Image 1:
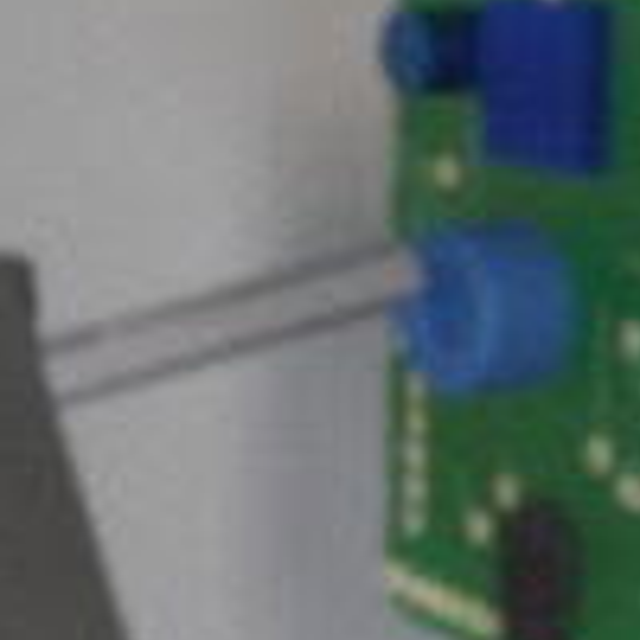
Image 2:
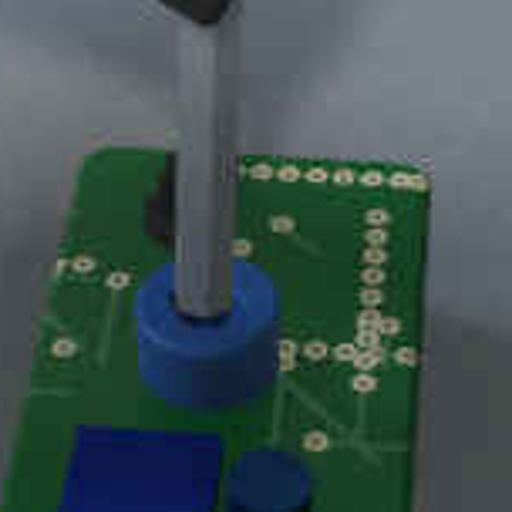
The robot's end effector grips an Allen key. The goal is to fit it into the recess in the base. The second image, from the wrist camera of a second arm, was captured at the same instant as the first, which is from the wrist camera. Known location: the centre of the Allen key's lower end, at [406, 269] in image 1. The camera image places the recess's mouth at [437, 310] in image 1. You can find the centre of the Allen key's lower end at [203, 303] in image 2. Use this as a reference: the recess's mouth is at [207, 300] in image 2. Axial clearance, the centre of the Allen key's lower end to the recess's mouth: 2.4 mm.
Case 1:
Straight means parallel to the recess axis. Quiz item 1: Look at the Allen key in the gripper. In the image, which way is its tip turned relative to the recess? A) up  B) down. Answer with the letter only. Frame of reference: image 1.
A
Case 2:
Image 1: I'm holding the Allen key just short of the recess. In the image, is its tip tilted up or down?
Up
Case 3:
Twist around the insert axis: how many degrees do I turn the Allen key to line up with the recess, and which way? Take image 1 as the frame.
16.2°, counterclockwise
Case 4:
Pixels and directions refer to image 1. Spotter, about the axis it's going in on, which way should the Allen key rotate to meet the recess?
Counterclockwise
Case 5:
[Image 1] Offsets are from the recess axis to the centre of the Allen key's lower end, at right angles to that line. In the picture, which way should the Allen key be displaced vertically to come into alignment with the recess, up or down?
Down
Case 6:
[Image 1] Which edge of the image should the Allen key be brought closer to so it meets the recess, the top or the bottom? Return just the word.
bottom
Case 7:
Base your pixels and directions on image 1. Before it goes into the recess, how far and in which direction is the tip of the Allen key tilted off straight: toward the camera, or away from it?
3.7° toward the camera
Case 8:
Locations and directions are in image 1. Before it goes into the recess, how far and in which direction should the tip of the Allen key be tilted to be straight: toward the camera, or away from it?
3.7° away from the camera
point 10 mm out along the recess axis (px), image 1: [298, 321]
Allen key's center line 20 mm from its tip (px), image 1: [120, 354]
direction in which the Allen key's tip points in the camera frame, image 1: [0.92, -0.23, 0.31]
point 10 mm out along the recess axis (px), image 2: [204, 196]
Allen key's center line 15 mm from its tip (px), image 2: [208, 113]
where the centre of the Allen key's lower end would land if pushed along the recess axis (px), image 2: [203, 327]
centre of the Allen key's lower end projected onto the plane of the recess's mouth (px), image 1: [438, 267]
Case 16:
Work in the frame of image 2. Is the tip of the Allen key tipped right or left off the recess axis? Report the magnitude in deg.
left, 2.9°
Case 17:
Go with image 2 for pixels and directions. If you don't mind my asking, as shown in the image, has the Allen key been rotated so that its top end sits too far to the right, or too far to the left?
Its top end sits 2.9° too far to the right.
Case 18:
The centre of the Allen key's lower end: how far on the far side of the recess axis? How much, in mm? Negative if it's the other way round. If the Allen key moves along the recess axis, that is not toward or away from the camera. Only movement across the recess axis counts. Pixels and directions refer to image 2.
-2.7
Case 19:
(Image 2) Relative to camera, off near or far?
Near
